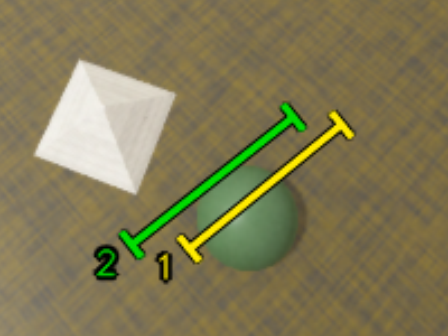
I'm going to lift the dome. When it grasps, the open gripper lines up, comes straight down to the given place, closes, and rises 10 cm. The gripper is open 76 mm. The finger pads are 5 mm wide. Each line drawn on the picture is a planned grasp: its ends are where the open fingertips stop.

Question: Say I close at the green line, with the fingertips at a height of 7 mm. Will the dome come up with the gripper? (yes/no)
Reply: no
